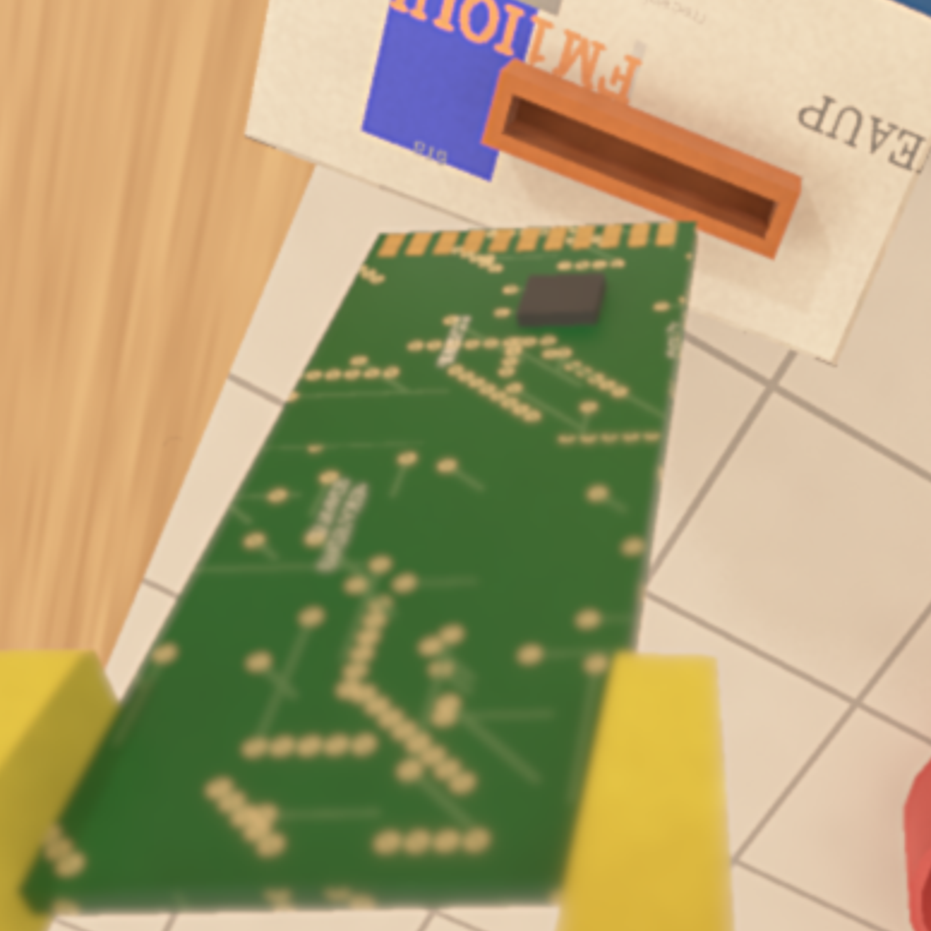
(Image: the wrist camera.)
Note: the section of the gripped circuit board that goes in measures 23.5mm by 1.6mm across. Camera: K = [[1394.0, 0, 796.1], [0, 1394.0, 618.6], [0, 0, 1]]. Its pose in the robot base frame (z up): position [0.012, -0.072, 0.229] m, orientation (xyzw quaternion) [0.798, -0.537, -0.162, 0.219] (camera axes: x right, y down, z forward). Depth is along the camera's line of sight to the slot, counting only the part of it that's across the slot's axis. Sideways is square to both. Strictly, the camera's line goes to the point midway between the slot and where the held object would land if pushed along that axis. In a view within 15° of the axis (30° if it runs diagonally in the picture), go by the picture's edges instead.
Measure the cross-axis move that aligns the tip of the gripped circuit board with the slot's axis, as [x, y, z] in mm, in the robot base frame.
[-0.3, -4.6, 0.0]
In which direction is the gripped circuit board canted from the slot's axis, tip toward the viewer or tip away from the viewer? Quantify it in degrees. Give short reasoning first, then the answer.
If it were straight, the gripped circuit board would be seen about 20° from end-on
It's seen about 27° from end-on
Its rear end leans 27 - 20 = 7° away from the viewer, so its tip points toward the viewer
So: Toward, 7 degrees
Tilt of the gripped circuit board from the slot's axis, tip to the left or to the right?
Left
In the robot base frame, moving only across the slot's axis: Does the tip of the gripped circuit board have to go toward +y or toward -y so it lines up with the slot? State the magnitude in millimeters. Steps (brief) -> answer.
Move to the right ≈ 4.5 mm, along [-0.18, -0.98, 0.00]
Move away from the viewer ≈ -0.5 mm, along [-0.98, 0.18, 0.00]
y: 4.5 × -0.98 + -0.5 × 0.18 = -4.5 mm
So: -y, 4.5 mm
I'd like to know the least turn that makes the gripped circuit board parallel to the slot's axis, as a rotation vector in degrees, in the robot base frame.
[-4, 8, 0]
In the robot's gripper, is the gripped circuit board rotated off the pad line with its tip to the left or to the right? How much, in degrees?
Left, 1 degree
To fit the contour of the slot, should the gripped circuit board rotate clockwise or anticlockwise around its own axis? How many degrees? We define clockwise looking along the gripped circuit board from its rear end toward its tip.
Clockwise, 24 degrees
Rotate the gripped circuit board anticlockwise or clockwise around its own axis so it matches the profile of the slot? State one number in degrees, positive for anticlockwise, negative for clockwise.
-24
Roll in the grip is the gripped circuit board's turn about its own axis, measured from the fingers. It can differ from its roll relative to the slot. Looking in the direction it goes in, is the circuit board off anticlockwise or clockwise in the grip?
anticlockwise
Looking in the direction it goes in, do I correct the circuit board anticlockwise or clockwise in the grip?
clockwise
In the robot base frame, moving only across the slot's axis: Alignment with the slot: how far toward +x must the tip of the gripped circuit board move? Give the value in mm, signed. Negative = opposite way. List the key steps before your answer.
Move to the right ≈ 4.5 mm, along [-0.18, -0.98, 0.00]
Move away from the viewer ≈ -0.5 mm, along [-0.98, 0.18, 0.00]
x: 4.5 × -0.18 + -0.5 × -0.98 = -0.3 mm
So: -0.3
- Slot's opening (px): (641, 168)
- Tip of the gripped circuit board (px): (539, 236)
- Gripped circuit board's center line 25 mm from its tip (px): (475, 418)
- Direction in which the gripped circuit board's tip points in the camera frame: [0.01, -0.65, 0.76]
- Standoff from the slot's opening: 28.2 mm
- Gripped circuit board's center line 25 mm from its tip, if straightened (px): (461, 359)
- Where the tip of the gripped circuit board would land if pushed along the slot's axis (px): (595, 146)
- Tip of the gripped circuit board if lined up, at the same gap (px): (596, 262)
